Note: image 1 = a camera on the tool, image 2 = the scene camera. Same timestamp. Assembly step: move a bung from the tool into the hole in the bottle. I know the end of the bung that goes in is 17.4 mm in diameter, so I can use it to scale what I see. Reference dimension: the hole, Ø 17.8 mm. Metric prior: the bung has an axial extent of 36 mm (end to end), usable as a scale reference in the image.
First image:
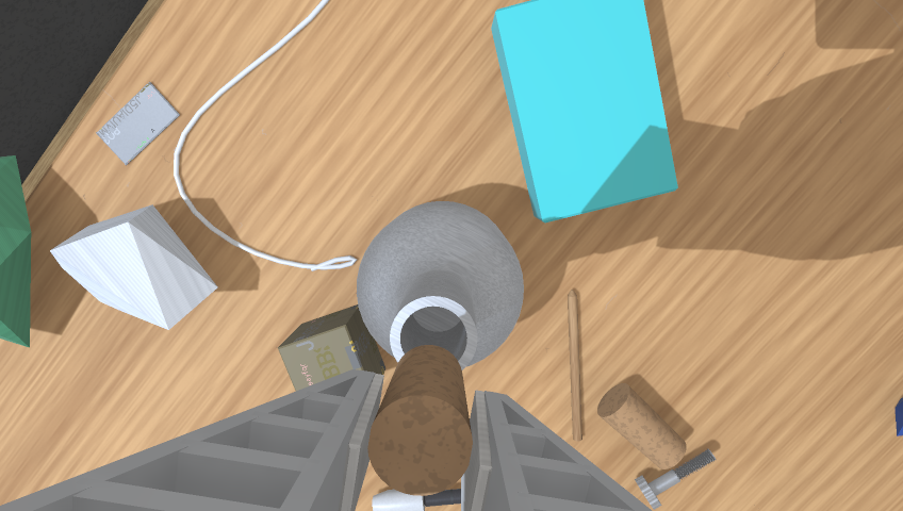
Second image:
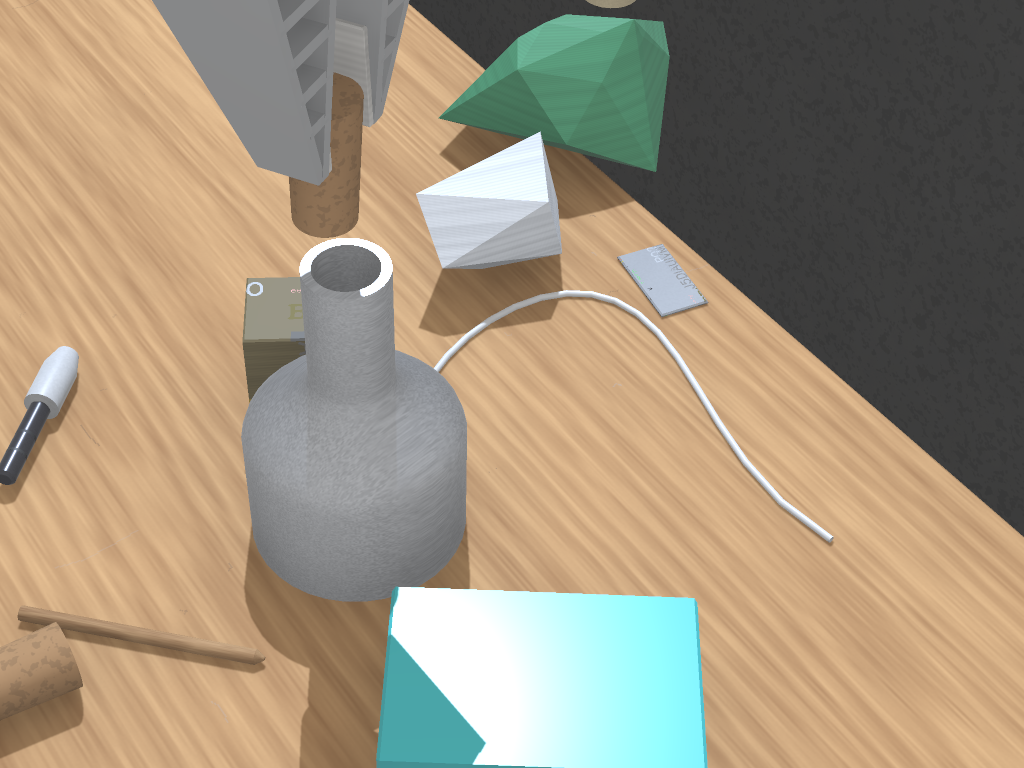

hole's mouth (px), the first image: (433, 338)
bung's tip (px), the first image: (428, 378)
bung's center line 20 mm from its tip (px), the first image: (424, 410)
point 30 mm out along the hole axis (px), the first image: (427, 381)
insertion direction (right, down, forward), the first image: [0.00, -0.16, 0.99]
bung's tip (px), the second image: (325, 215)
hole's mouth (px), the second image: (346, 268)
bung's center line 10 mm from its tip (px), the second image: (324, 184)
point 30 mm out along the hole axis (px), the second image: (340, 173)
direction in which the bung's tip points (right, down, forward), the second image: [-0.07, 0.69, 0.72]
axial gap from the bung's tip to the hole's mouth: 15 mm
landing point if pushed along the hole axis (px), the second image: (328, 262)
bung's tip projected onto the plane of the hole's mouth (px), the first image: (431, 356)
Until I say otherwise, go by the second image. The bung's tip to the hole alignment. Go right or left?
right
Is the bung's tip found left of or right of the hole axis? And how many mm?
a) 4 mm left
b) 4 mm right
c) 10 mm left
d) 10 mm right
a
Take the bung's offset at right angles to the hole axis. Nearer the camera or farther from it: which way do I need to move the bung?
Nearer the camera.
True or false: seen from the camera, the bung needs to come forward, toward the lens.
True
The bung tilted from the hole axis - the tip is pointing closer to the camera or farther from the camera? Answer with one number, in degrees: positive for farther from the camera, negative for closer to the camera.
1
